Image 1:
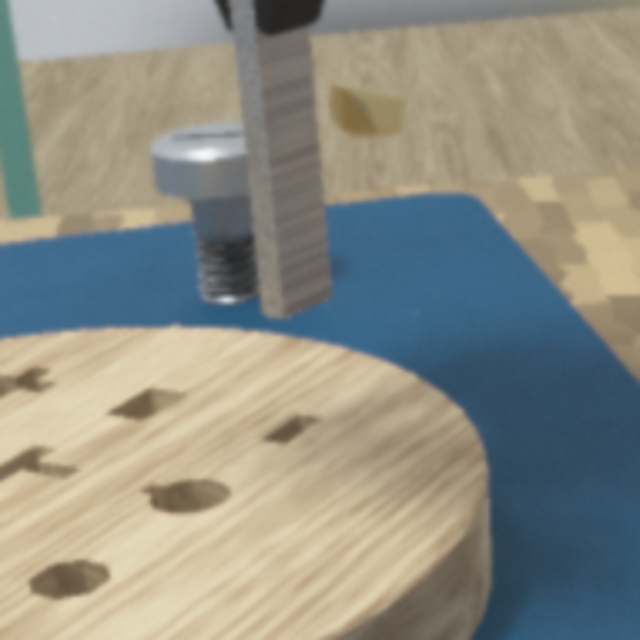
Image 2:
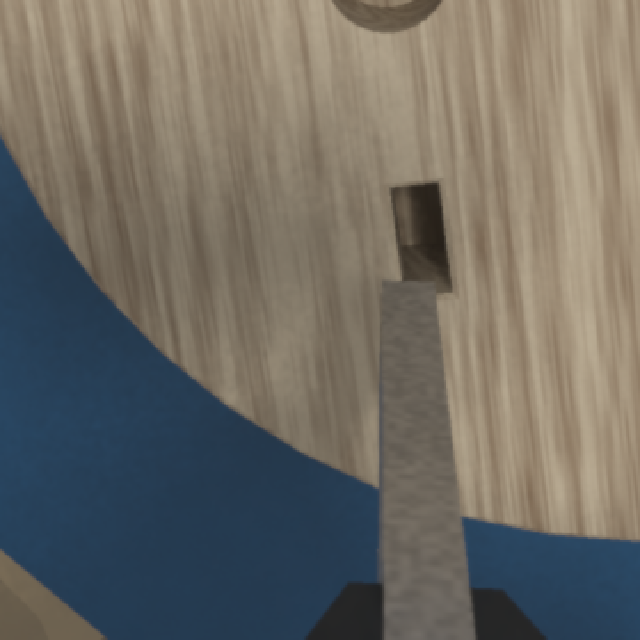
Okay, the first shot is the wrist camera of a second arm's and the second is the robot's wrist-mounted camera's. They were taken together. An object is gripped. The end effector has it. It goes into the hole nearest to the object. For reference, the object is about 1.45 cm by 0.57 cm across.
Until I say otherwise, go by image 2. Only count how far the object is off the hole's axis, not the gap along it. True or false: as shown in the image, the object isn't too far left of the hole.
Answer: False
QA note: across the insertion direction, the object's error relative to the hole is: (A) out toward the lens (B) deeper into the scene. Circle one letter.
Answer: B
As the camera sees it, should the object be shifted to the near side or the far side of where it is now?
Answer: the near side
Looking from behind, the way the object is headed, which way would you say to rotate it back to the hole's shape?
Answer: Counterclockwise.
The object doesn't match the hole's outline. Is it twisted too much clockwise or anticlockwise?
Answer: clockwise
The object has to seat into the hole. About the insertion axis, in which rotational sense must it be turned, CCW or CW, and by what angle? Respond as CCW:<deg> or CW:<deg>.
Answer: CCW:9
